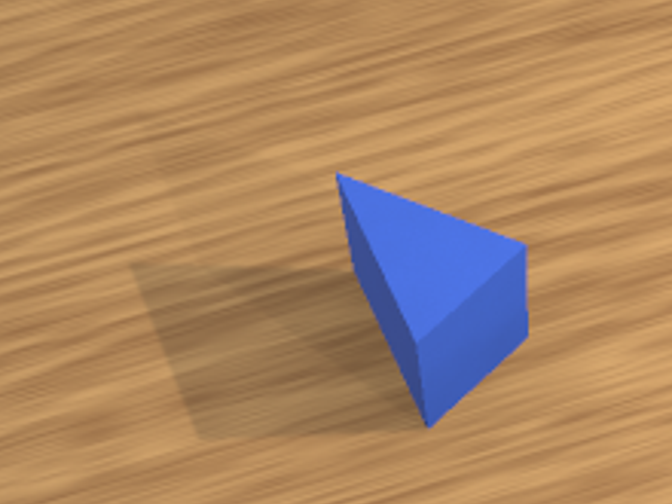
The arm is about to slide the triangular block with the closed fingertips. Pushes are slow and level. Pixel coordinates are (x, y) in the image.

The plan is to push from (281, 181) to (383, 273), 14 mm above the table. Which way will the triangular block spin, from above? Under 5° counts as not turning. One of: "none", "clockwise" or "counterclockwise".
none
